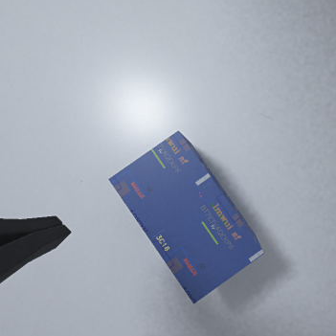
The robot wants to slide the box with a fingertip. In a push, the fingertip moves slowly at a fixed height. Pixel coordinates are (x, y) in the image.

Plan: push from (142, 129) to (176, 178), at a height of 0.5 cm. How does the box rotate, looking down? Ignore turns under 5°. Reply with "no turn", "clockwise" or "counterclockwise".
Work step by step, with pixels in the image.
In the image, it goes mostly down.
The center of mass is at (192, 210). Projected to the push's height, it's at (197, 207).
The push's line passes through the center of mass.
Pushing down, through the center of mass, slides it with almost no turn.
Answer: no turn
